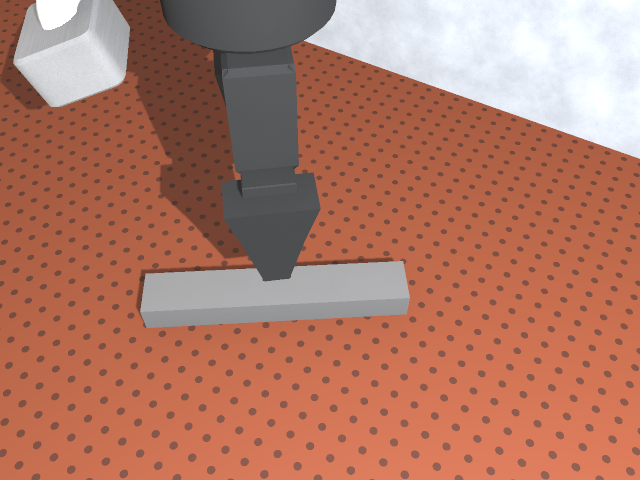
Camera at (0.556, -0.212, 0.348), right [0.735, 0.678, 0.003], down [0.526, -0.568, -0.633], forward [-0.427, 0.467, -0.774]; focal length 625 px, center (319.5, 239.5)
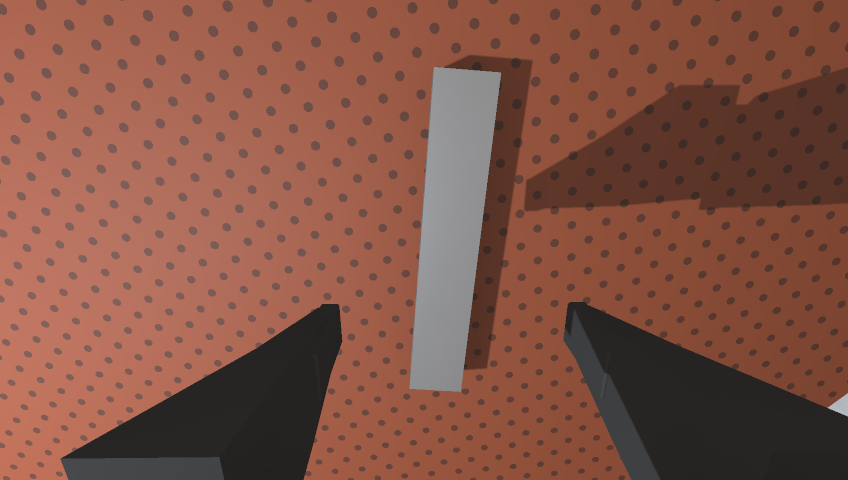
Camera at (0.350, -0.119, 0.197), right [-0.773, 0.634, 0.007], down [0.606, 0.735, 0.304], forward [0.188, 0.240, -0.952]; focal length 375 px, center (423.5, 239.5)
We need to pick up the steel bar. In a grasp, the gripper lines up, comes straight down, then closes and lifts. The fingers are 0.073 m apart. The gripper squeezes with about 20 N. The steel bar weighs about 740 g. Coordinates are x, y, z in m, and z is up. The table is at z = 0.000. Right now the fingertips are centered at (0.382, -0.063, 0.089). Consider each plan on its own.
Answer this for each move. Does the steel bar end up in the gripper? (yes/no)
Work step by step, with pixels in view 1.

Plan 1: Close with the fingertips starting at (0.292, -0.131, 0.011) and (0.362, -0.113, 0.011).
Open fingertips: (106, 282) and (197, 327)
Their height above the table: 0.011 m
Way in: clear.
The fingers overlap it by 0.008 m from their tips.
They meet a corner or a slope.
That's too steep for friction to hold.
Answer: no

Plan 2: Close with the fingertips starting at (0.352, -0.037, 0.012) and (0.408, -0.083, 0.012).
Open fingertips: (272, 248) and (283, 340)
Their height above the table: 0.012 m
Way in: clear.
The fingers overlap it by 0.007 m from their tips.
Width at the pads: 0.030 m
Once gripped, the pads press on it about 5° from head-on.
Weight: about 740 g
Center of mass: (276, 294), 0.001 m horizontally from the middle of where it's gripped
The pads can hold that.
Answer: yes

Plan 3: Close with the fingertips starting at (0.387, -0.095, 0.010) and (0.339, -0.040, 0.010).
Open fingertips: (246, 333) and (256, 242)
Their height above the table: 0.010 m
Way in: clear.
The fingers overlap it by 0.009 m from their tips.
Width at the pads: 0.029 m
Once gripped, the pads press on it head-on.
Weight: about 740 g
Center of mass: (276, 294), 0.017 m horizontally from the middle of where it's gripped
The pads can hold that.
Answer: yes
